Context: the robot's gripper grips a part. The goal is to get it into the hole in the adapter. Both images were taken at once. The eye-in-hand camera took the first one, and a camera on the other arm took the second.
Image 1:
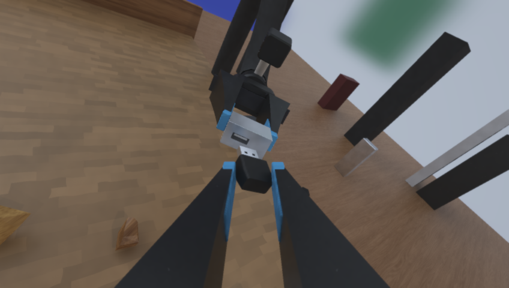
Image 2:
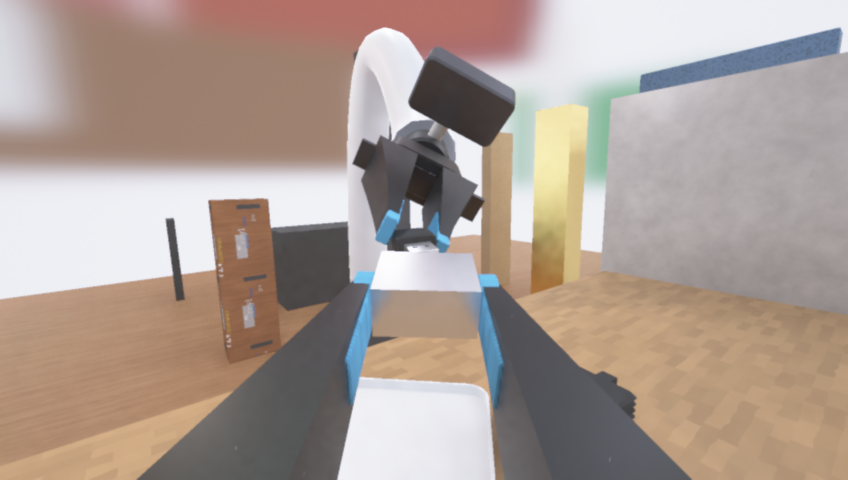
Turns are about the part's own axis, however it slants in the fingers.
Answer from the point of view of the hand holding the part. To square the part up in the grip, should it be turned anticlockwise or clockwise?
Anticlockwise

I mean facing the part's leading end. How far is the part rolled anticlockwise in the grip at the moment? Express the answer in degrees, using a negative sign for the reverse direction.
29

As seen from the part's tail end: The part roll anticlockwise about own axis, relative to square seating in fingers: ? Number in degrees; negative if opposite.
-29

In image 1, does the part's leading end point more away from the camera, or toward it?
Away

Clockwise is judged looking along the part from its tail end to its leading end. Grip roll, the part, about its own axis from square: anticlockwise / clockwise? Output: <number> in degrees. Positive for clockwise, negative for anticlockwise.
29
